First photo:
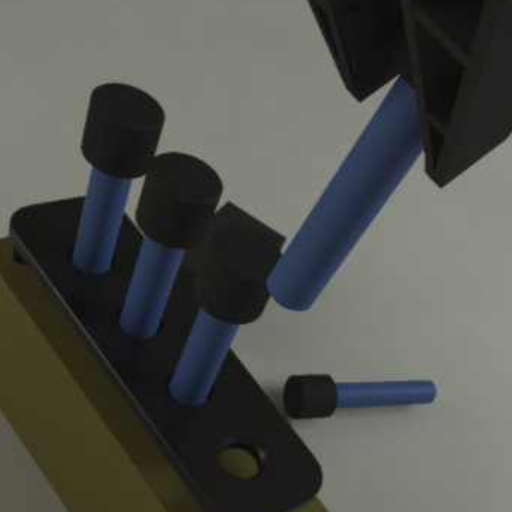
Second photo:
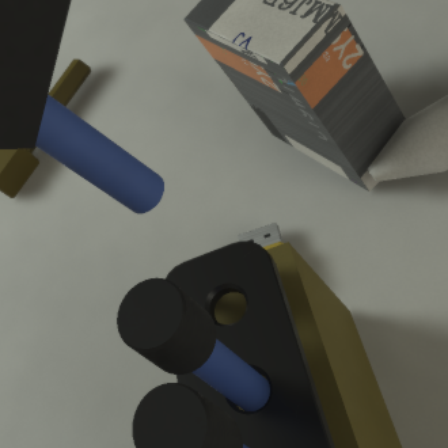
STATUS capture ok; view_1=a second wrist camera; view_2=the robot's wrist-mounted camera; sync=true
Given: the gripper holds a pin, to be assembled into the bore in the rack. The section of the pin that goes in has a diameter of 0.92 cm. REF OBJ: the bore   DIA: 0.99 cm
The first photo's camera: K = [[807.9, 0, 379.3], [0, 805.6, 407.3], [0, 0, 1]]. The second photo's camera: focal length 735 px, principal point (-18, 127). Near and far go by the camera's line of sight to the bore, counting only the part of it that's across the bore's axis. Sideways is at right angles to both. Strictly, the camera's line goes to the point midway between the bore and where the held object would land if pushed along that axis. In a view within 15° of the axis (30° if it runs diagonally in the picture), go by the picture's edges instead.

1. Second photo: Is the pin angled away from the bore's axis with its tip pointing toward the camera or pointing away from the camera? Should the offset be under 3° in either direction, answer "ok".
toward
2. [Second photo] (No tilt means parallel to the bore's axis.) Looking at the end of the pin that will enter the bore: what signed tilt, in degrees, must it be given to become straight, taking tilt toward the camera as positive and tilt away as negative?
-6°
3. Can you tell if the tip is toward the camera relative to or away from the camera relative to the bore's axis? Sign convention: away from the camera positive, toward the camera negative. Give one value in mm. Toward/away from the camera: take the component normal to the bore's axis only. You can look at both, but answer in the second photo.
-8
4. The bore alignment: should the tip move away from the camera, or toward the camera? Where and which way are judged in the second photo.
away
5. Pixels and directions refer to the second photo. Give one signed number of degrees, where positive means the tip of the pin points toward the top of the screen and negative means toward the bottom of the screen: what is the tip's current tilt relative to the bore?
6
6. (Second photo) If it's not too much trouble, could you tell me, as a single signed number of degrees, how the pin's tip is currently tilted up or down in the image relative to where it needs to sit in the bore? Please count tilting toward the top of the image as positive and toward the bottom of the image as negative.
+6°
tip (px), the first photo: (286, 295)
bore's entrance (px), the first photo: (242, 457)
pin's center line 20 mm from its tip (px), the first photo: (342, 214)
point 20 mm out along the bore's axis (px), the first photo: (270, 409)
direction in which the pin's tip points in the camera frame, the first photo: [-0.53, 0.59, 0.61]
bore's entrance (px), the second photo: (226, 304)
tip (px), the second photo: (149, 195)
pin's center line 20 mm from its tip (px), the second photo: (84, 150)
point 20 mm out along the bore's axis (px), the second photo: (189, 272)
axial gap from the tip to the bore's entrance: 57 mm
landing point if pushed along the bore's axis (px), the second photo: (263, 304)
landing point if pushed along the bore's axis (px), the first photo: (202, 461)
